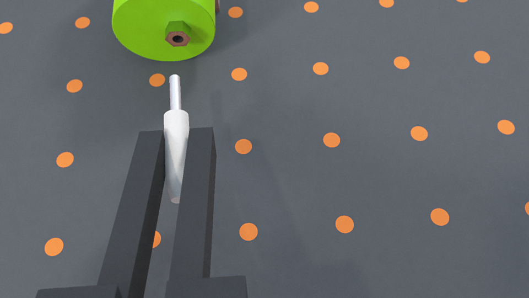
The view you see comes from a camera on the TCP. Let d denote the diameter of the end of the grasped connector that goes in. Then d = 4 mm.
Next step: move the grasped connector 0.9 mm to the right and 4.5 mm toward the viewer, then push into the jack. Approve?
No. That move goes the wrong way. Tilt the grasped connector's tail end 3 degrees to the left, pivoting on its leading end. Shift the grasped connector 0.9 mm to the right and 4.5 mm away from the viewer. Then push it straight in.
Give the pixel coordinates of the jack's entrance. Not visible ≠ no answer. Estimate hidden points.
(177, 39)
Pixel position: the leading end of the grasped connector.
(174, 76)
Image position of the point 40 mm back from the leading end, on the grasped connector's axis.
(178, 169)
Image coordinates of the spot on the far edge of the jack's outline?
(177, 42)
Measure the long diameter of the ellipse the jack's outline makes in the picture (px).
11 px
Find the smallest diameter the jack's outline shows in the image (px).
7 px
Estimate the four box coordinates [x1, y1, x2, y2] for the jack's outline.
[172, 35, 183, 42]
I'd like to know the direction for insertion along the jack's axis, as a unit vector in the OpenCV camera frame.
[-0.06, -0.89, 0.46]
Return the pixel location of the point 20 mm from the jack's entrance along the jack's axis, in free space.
(176, 78)
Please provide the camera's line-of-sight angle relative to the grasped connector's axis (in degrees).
53 degrees
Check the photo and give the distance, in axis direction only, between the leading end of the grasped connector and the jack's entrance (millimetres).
22.5 mm
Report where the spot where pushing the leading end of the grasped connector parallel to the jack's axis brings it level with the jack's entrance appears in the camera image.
(175, 31)
